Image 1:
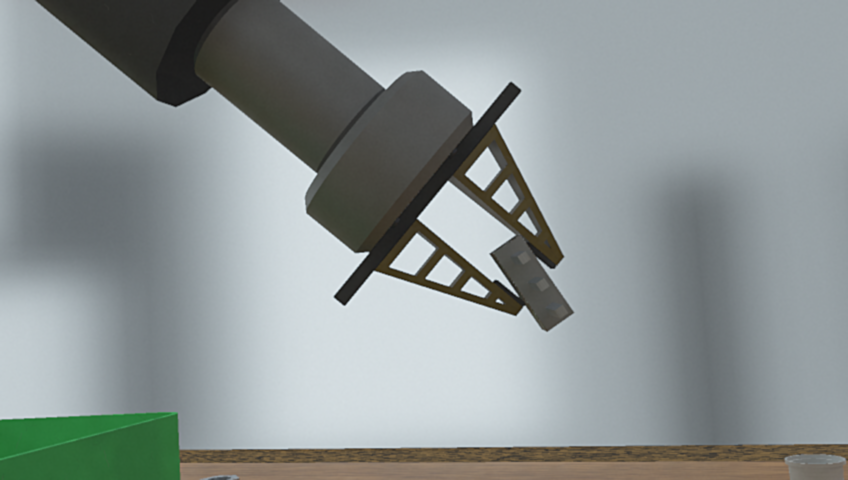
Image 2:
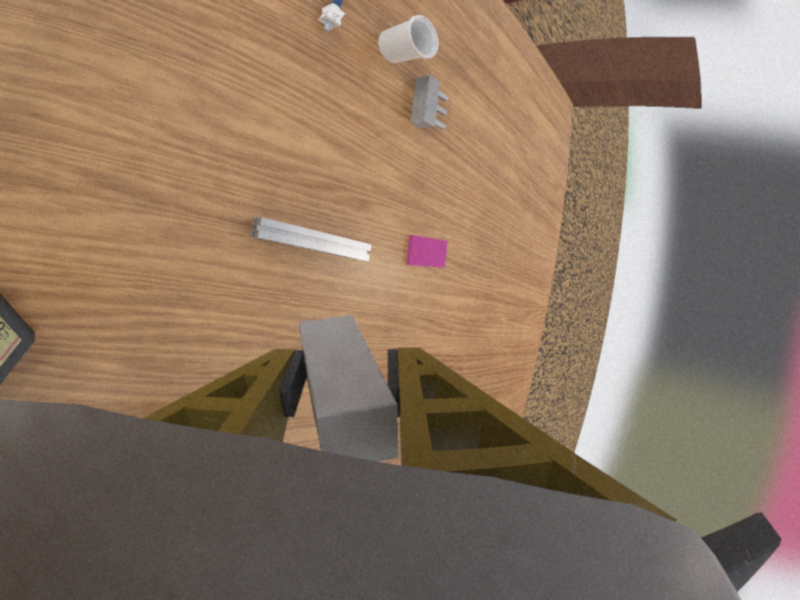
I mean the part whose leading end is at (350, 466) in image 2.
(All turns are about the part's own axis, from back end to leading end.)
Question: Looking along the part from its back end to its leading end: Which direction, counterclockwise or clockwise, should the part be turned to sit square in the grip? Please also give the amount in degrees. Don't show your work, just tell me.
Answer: clockwise, 15.7 degrees

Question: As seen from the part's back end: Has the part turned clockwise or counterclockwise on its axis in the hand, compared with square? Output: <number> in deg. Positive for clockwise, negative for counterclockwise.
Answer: -15.7
